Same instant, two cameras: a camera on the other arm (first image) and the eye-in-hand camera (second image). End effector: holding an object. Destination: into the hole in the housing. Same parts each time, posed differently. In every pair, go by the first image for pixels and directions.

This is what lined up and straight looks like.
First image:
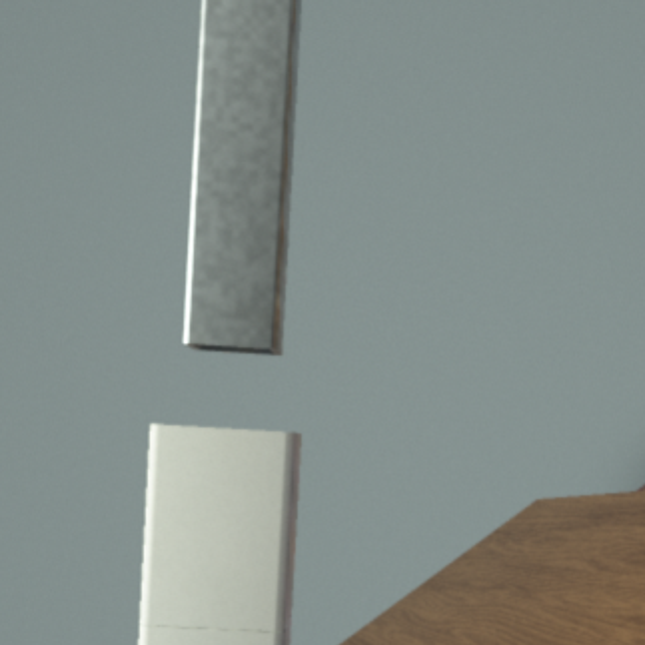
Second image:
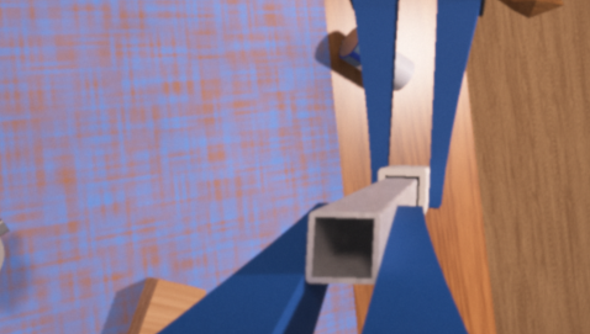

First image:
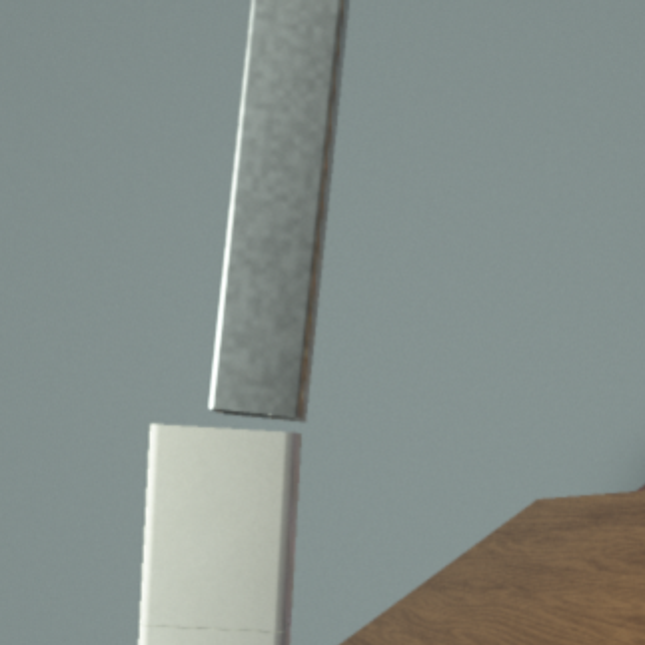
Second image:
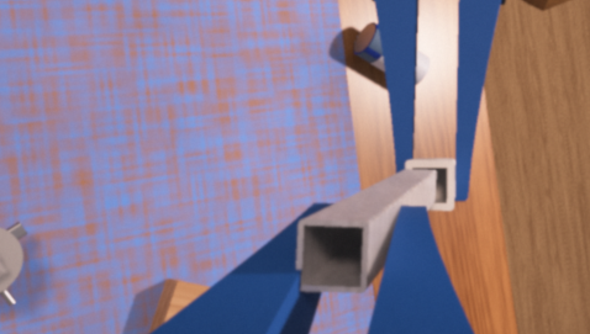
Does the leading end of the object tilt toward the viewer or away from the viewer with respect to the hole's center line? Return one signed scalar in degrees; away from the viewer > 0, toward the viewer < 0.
-1

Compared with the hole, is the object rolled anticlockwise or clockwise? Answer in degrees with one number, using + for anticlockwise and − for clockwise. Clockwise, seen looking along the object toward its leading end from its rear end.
-1

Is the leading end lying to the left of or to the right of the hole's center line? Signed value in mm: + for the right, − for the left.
3.1

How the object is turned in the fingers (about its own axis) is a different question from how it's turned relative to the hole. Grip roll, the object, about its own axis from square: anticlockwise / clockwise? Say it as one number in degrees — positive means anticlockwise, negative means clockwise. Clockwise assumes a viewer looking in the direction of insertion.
0
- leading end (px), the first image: (258, 415)
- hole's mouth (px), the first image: (230, 429)
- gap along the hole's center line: 1.7 mm
